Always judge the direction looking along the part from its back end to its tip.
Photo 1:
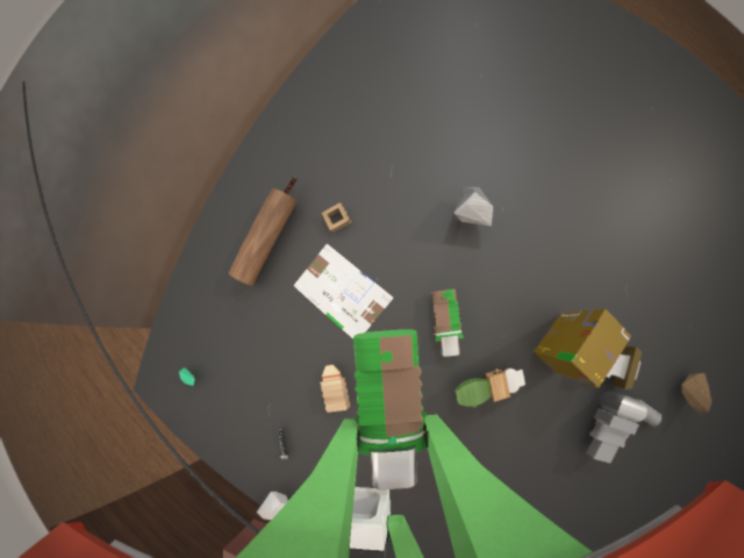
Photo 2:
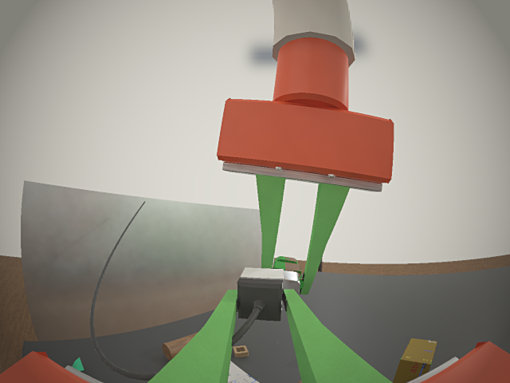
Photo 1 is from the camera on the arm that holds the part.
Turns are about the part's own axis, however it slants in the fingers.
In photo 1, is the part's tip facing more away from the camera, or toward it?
away
